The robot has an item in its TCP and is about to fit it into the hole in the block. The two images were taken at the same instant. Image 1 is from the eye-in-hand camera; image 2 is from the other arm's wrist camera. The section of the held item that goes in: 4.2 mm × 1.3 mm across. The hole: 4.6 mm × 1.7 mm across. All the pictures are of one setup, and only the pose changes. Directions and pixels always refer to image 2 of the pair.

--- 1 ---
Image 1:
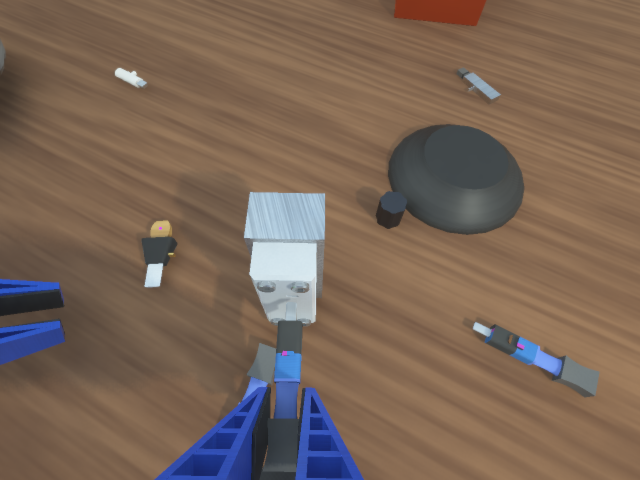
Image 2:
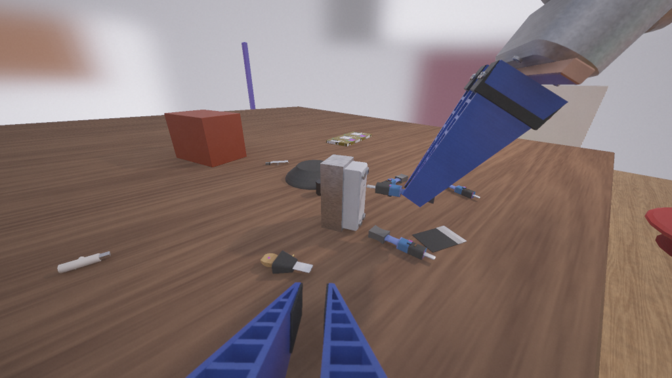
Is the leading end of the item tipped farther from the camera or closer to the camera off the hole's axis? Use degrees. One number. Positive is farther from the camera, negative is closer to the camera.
0
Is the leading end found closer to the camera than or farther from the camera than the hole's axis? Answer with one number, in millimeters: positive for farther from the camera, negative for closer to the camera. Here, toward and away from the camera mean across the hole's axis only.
0.0

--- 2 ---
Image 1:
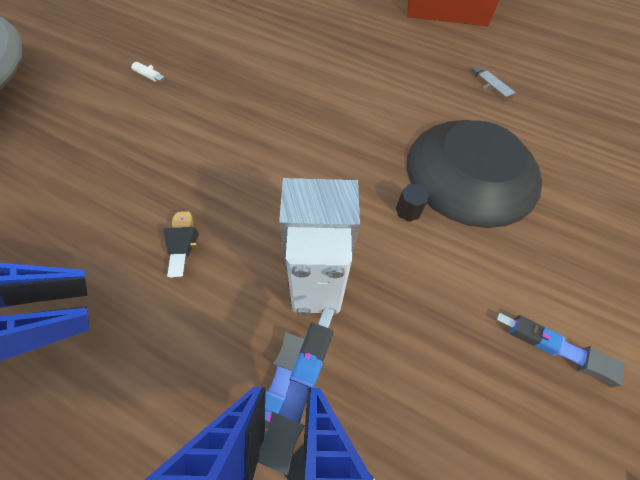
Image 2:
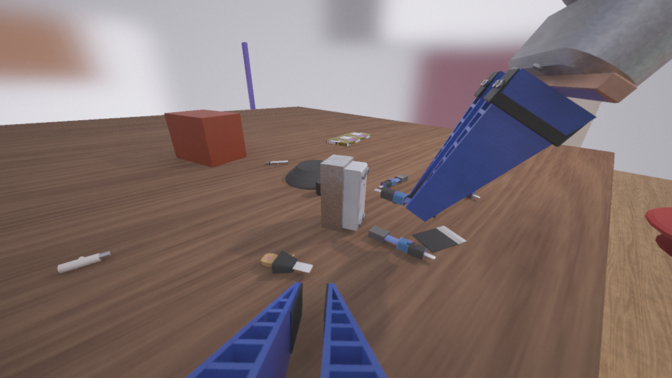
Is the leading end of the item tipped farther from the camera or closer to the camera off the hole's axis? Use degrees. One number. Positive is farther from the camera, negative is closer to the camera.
18
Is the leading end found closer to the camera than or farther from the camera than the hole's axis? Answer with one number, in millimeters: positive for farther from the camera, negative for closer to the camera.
3.5

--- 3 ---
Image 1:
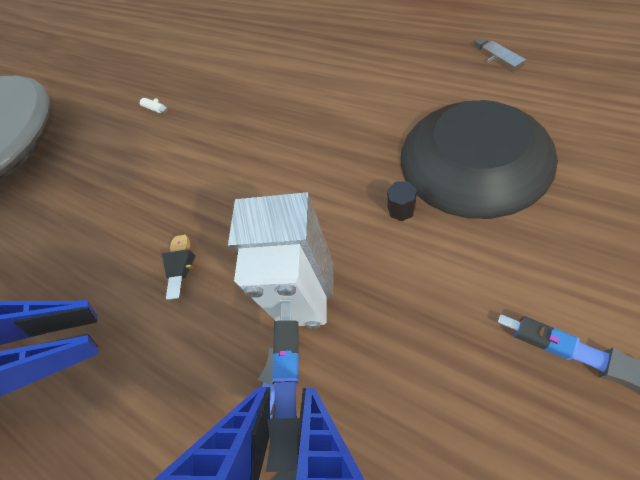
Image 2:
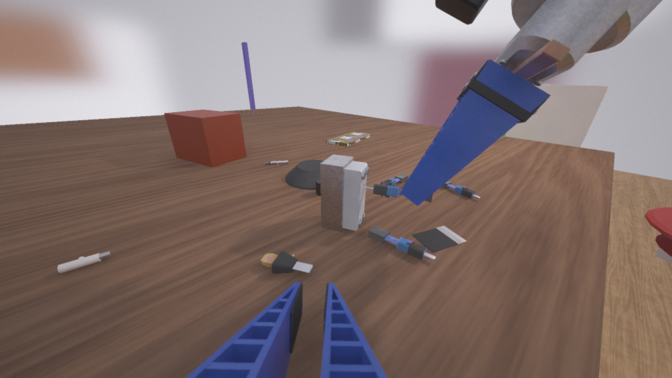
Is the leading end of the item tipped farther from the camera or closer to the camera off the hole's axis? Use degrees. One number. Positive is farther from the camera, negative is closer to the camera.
-3
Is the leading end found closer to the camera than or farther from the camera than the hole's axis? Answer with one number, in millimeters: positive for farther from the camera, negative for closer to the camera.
0.5

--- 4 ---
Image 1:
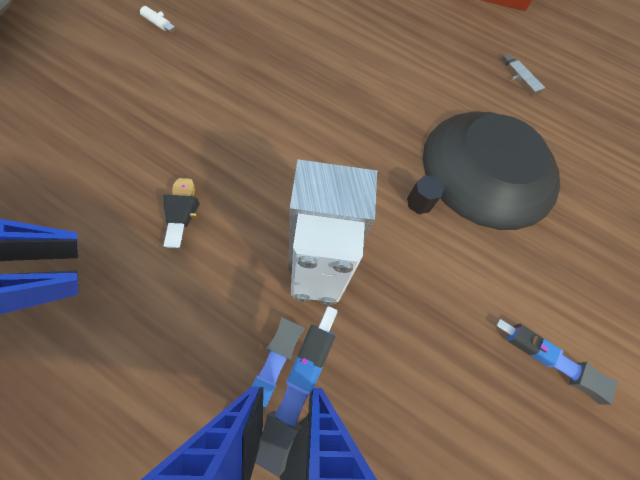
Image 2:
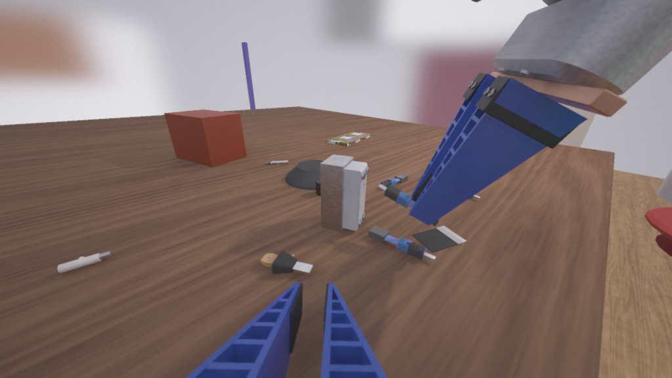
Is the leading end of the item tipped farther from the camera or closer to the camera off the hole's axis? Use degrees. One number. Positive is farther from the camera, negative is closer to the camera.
10
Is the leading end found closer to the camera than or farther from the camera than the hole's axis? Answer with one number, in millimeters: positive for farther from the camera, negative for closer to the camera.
1.8
